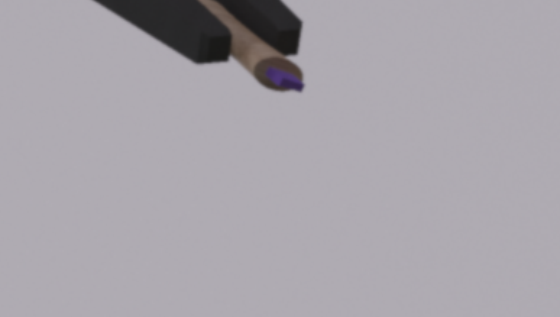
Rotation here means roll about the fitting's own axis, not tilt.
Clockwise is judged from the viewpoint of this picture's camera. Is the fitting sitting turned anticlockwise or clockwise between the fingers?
clockwise
